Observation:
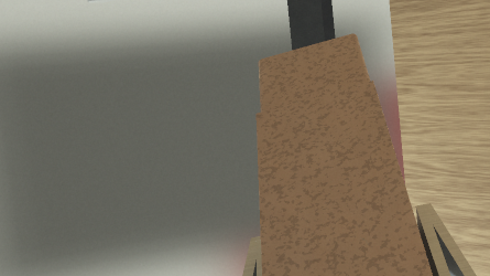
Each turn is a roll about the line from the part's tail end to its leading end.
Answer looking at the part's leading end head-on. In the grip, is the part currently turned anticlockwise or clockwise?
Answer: Clockwise
